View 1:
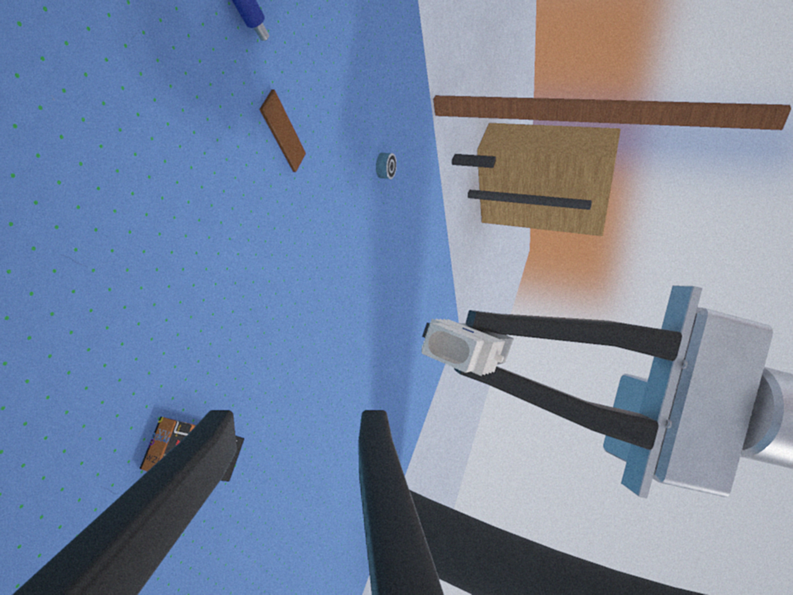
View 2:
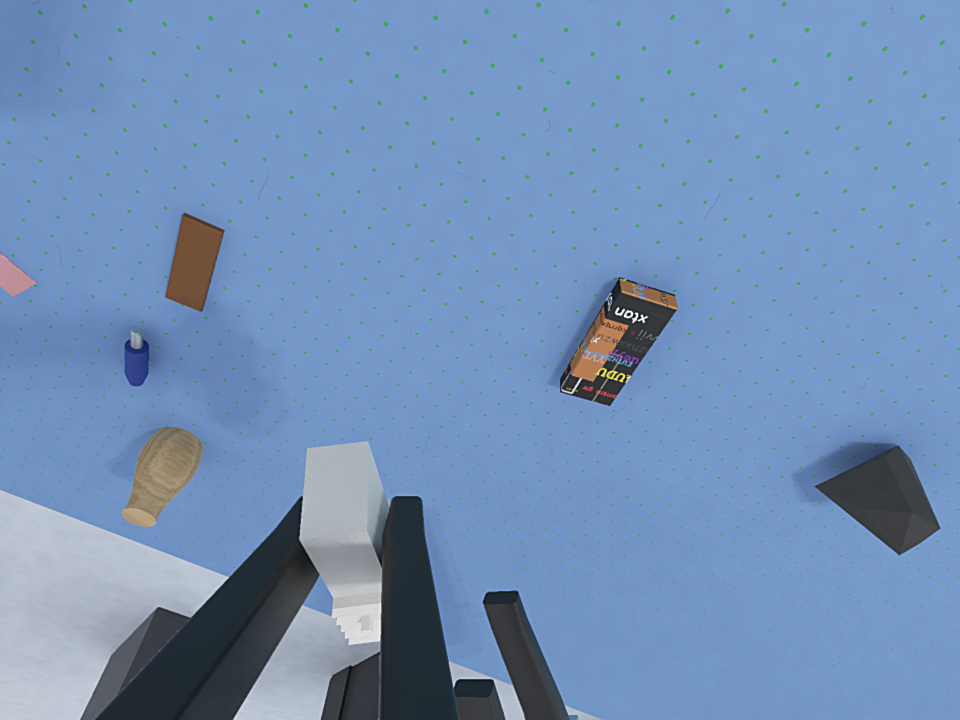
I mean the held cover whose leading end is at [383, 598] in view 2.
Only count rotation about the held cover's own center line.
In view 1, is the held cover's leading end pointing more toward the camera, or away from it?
Toward
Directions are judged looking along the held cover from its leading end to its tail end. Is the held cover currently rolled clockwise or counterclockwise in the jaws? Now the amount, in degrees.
6 degrees clockwise
